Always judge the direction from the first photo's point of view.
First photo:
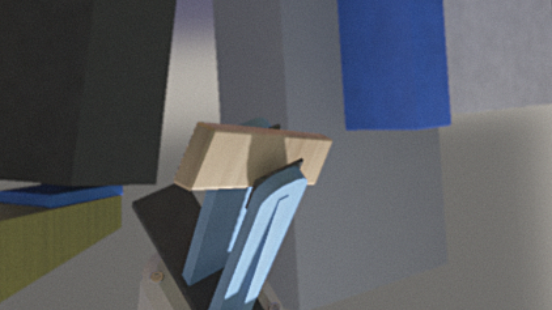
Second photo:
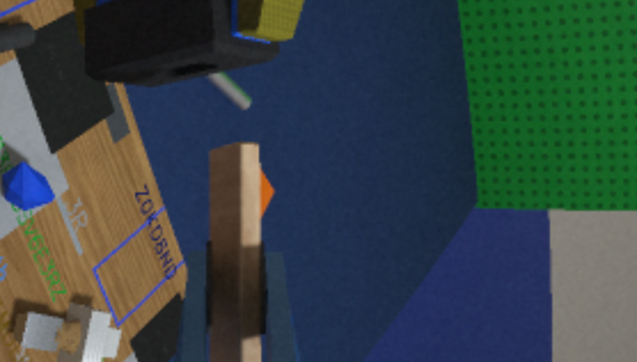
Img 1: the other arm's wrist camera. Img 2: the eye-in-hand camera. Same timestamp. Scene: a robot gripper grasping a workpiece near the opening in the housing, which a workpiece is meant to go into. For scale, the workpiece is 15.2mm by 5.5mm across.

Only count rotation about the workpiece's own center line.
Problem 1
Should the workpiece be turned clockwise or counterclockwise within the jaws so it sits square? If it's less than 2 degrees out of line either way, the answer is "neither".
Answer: Clockwise
